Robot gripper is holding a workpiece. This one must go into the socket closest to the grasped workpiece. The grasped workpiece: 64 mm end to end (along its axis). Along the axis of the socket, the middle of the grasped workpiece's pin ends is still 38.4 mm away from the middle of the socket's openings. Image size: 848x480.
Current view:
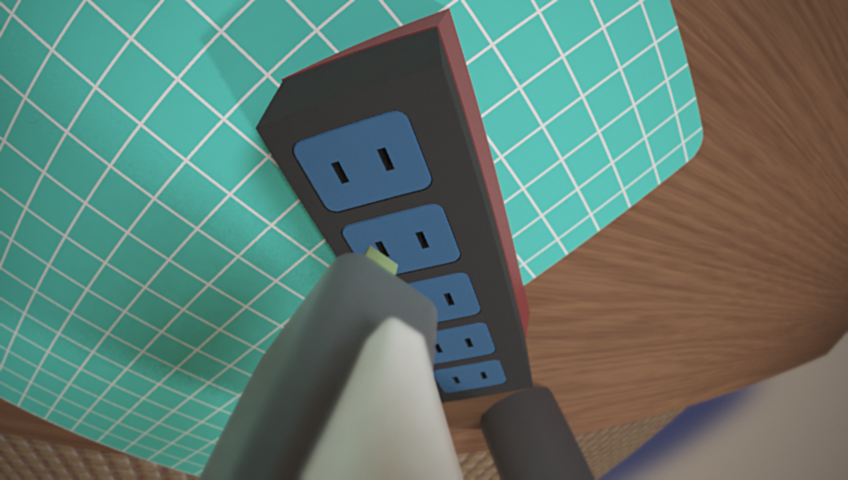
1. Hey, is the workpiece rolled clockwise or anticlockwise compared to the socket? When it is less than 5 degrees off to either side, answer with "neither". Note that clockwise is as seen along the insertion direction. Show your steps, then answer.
Across its leading end, its midline runs from (349, 270) to (376, 288)
Matched to the socket, that would run from (357, 265) to (368, 293)
So it's rolled about 35° anticlockwise
So: anticlockwise
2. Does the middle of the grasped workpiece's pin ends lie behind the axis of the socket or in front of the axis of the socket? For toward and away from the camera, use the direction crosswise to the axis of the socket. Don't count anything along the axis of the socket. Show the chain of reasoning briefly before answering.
Leading end at (363, 279), socket at (362, 166)
Gap along the axis ≈ 38.4 mm
Pushed straight in, it lands at (376, 162)
Its miss has a component of 5.5 px toward the viewer
Scale that way ≈ 3.19 px/mm
Offset = 5.5 / 3.19 = 1.7 mm
So: in front
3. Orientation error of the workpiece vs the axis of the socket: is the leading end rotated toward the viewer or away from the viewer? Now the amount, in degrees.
18 degrees away
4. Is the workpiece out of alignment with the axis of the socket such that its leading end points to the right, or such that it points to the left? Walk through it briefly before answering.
Leading end at (363, 279)
30 mm back along its center line: (322, 393)
If it were straight, that would be at (350, 430)
The difference has a component of 30.6 px to the left
At about 6.99 px/mm, that's 30.6 / 6.99 = 4.4 mm
Its tail end leans asin(4.4 / 30) = 8° that way, so its leading end points to the right
So: right
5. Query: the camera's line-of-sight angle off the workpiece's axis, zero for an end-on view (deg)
33
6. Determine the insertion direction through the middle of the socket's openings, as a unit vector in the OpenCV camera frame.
[-0.01, -0.71, 0.71]
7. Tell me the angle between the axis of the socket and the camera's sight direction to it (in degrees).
36
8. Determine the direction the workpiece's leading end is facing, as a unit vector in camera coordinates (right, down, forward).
[0.07, -0.44, 0.90]
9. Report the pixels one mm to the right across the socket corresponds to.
3.9
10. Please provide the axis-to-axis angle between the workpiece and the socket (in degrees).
20
